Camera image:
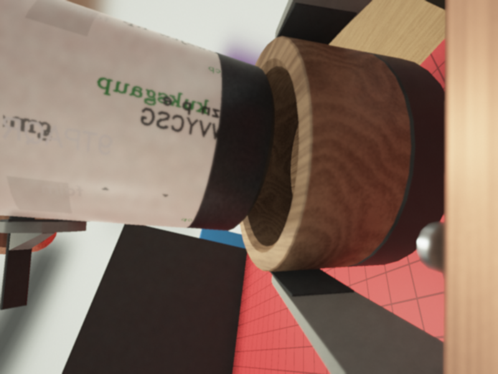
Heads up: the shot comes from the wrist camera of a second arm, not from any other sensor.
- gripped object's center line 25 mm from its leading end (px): (166, 137)
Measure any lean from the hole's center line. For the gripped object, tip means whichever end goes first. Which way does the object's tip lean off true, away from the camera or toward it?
Away
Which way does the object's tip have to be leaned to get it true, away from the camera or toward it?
Toward
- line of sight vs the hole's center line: 73°
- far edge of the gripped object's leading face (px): (218, 149)
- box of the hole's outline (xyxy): [239, 65, 295, 245]
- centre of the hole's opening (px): (258, 158)
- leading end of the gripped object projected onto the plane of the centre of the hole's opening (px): (258, 152)
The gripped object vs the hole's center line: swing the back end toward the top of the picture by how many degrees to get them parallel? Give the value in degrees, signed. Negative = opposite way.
-7
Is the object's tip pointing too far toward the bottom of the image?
Yes
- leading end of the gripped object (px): (238, 151)
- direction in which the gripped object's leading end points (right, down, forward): [0.91, 0.13, 0.39]
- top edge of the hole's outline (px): (264, 69)
